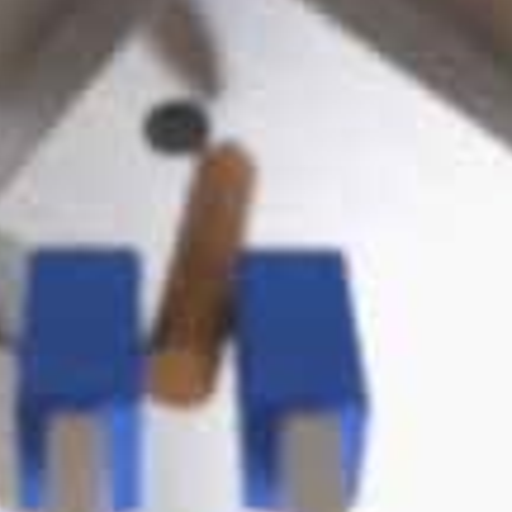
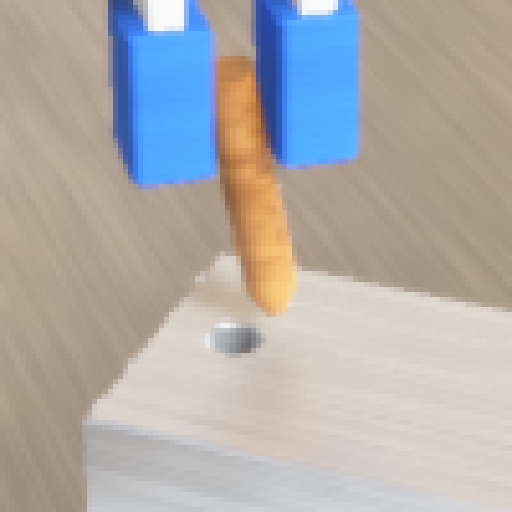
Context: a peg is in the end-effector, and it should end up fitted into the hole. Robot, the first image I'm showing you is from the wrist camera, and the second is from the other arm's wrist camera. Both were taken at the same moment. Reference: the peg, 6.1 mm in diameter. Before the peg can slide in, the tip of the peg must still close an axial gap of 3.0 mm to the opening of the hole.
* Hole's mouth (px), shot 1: [176, 129]
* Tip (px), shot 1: [231, 148]
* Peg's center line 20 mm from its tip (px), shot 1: [200, 284]
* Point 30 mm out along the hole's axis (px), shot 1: [182, 348]
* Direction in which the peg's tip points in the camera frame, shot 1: [0.15, -0.61, 0.78]
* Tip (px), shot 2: [276, 310]
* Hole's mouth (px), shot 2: [234, 338]
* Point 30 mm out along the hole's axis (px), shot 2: [230, 105]
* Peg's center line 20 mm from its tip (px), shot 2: [244, 162]
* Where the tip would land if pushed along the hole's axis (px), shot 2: [276, 331]
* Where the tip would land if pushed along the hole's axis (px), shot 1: [229, 130]
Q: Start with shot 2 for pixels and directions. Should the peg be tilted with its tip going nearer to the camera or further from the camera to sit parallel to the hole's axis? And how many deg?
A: 1° nearer
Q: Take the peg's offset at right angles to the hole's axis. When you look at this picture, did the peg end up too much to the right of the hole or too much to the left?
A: right
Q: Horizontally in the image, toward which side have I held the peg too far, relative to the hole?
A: The right.
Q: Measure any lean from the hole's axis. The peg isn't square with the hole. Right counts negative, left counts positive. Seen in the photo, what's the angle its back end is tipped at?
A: 10°
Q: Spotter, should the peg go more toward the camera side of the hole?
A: Yes
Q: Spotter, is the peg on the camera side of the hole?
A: No
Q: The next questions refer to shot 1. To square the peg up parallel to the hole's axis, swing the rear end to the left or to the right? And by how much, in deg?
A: 10° right
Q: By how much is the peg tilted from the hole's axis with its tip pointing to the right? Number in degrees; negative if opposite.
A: 10
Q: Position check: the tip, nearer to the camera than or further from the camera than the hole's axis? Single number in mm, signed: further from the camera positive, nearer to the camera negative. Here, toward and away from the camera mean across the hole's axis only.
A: 0.4
